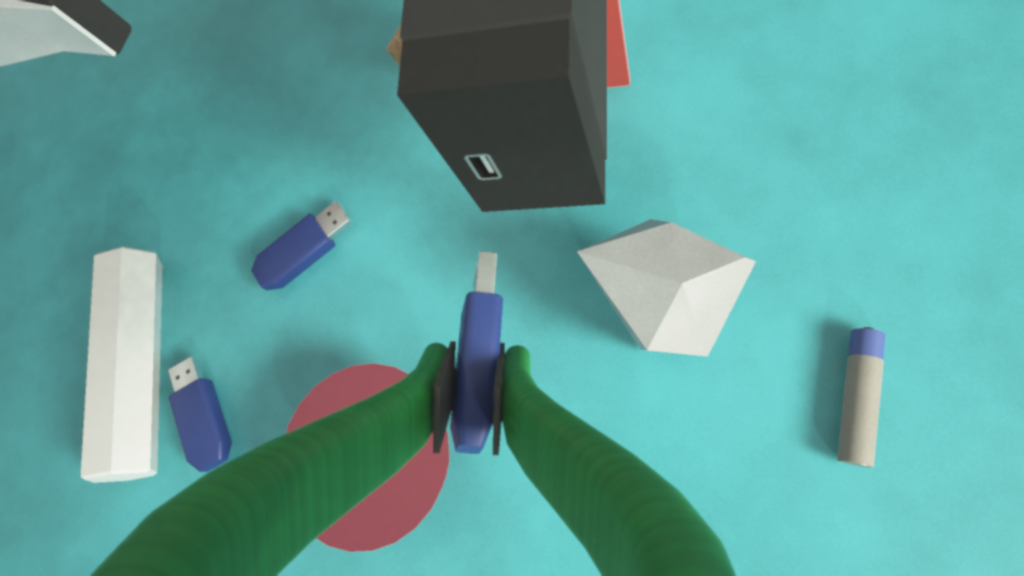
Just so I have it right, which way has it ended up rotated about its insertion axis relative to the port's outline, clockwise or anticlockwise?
Clockwise
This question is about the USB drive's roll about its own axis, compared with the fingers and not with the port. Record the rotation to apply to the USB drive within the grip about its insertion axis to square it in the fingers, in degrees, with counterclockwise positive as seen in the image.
+9°
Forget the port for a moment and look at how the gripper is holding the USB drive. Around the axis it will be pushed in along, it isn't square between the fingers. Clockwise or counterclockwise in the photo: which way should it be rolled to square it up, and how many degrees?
counterclockwise, 9 degrees
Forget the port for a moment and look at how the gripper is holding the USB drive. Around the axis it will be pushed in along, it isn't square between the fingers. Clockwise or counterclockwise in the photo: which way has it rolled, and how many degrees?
clockwise, 9 degrees
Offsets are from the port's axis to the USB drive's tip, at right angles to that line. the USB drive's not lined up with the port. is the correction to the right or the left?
to the left
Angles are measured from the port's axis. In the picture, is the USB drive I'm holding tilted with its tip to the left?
No
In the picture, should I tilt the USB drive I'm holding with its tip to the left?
Yes
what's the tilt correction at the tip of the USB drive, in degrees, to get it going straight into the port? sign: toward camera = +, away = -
+7°
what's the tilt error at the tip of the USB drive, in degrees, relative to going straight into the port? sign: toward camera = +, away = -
-7°
